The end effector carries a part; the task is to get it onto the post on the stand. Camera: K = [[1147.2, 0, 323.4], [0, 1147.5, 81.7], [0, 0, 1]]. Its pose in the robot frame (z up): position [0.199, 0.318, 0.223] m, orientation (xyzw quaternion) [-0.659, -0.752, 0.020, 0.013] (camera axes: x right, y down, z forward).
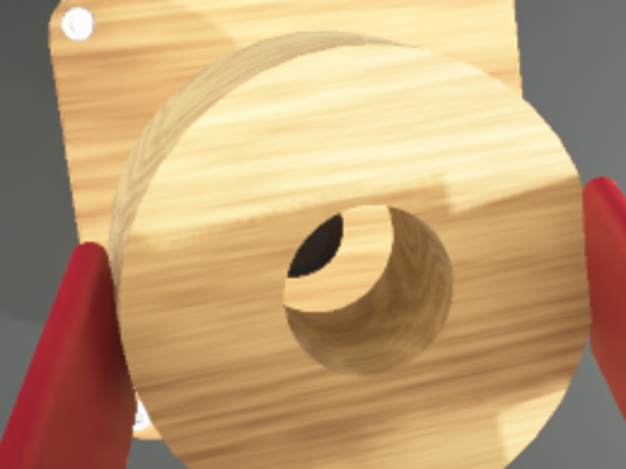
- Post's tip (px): (293, 233)
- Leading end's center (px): (321, 239)
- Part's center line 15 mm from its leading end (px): (352, 273)
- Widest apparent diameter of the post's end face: 70 px
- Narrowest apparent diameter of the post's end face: 68 px
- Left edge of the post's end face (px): (258, 233)
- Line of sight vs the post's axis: 16°
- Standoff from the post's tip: 7.7 mm
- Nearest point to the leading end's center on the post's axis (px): (292, 251)
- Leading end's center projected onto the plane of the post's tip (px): (320, 222)

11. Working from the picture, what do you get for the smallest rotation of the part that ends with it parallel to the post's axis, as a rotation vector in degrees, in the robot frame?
[12, 4, -2]

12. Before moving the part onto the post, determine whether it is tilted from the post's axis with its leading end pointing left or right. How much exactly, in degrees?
12° left

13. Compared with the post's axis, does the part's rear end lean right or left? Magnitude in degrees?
12° right

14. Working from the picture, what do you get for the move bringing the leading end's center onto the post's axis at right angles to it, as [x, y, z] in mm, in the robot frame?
[1.9, -3.3, -0.2]

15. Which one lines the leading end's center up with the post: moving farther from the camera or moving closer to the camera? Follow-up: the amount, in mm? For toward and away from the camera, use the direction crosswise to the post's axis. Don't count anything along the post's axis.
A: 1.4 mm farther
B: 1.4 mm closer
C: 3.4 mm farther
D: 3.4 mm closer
A

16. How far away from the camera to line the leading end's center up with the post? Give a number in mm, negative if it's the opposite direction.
1.4

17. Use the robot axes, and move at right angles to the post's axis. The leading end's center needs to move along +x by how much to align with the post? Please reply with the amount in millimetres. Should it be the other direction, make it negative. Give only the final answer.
1.9

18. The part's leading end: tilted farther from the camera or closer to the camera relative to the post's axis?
Farther
